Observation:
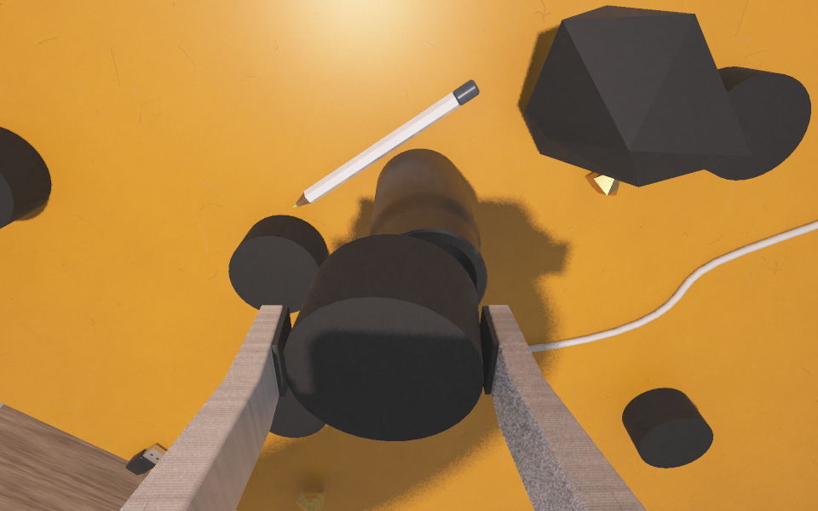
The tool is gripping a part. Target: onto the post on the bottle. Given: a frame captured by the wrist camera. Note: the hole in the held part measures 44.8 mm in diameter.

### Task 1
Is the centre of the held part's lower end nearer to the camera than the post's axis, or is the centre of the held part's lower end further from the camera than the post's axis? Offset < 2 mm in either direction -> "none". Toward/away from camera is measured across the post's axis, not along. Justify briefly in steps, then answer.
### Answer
Leading end at (394, 306), post at (427, 284)
Gap along the axis ≈ 30.4 mm
Pushed straight on, it lands at (395, 256)
Its miss has a component of 28.7 px nearer to the camera
Scale that way ≈ 2.47 px/mm
Offset = 28.7 / 2.47 = 11.6 mm
Answer: Nearer

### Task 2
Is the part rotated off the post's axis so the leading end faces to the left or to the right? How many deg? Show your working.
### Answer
Leading end at (394, 306)
20 mm back along its center line: (385, 355)
If it were straight, that would be at (392, 351)
The difference has a component of 7.1 px to the left
At about 4.0 px/mm, that's 7.1 / 4.0 = 1.8 mm
Its rear end leans asin(1.8 / 20) = 5° that way, so its leading end points to the right
Answer: 5 degrees right

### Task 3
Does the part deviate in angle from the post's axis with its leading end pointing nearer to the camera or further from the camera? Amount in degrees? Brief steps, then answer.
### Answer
Leading end at (394, 306)
20 mm back along its center line: (385, 355)
If it were straight, that would be at (392, 351)
The difference has a component of 4.5 px further from the camera
At about 3.13 px/mm, that's 4.5 / 3.13 = 1.4 mm
Its rear end leans asin(1.4 / 20) = 4° that way, so its leading end points nearer to the camera
Answer: 4 degrees nearer

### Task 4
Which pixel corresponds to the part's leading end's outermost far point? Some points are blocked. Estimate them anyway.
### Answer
(398, 365)

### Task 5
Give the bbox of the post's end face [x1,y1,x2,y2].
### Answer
[370, 231, 484, 330]

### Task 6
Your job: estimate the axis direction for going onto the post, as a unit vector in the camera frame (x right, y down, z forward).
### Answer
[-0.01, -0.47, 0.88]

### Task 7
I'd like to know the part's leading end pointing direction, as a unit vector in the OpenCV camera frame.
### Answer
[0.08, -0.53, 0.84]

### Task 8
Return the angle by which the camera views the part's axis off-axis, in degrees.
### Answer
39
